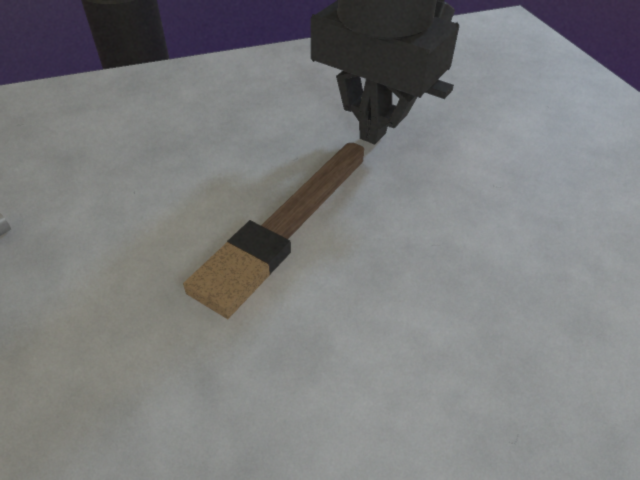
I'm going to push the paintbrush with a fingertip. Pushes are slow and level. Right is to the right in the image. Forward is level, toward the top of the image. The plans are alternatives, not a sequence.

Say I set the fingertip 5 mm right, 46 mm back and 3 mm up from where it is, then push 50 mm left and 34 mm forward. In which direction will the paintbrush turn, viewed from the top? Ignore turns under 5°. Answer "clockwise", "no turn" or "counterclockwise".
counterclockwise

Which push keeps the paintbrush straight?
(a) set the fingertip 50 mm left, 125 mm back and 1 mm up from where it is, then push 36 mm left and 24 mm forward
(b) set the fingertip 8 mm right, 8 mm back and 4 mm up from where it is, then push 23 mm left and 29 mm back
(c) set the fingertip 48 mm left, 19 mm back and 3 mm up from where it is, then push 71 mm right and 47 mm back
(b)

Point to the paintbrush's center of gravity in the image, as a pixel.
(278, 228)

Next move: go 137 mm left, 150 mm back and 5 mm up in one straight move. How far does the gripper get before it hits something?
About 18 mm

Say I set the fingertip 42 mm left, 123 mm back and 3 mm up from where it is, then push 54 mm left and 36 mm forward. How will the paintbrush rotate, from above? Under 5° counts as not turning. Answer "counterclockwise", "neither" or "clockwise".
counterclockwise

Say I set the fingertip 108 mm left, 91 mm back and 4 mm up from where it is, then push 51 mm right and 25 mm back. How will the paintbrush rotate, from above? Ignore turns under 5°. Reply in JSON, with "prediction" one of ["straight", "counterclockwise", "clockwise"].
{"prediction": "clockwise"}

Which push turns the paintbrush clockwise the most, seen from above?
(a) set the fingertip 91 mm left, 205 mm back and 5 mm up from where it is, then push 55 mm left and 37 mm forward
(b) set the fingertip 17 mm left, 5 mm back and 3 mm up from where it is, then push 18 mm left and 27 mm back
(a)

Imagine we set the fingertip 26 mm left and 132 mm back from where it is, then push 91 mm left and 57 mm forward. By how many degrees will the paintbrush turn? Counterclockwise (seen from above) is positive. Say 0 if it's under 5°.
44
